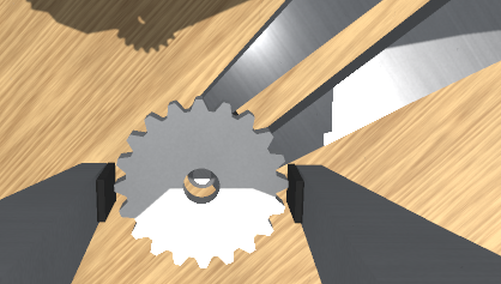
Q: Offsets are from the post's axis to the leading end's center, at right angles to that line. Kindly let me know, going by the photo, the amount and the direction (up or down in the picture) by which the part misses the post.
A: Down, 1.2 mm
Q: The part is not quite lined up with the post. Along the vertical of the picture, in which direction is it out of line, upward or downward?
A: Downward
